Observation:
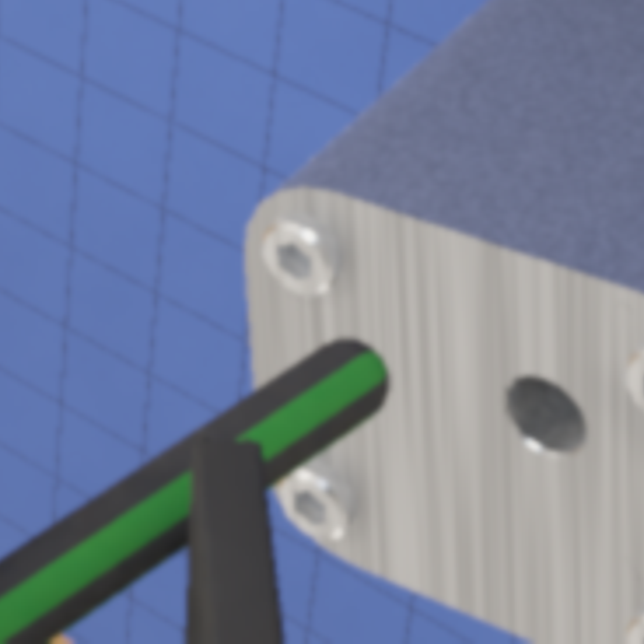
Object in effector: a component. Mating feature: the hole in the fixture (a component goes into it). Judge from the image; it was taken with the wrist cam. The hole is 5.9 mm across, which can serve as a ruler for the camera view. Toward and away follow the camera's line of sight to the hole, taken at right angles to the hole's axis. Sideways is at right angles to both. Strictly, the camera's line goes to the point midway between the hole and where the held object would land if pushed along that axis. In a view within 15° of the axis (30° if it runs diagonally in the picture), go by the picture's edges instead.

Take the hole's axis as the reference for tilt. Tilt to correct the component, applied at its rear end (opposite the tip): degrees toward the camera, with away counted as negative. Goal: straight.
6°
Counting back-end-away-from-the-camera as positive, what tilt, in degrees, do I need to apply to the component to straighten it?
-6 degrees
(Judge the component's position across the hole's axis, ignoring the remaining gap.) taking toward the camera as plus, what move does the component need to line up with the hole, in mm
-6.7 mm
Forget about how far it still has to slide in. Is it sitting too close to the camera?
Yes
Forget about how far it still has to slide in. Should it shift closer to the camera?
No
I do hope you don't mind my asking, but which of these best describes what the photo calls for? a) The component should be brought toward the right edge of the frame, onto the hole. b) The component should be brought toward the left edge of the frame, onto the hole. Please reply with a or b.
a
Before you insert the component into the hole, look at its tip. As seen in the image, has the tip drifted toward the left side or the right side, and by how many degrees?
The right side, 10 degrees
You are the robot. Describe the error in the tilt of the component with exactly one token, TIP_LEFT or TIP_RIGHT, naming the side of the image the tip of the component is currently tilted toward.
TIP_RIGHT
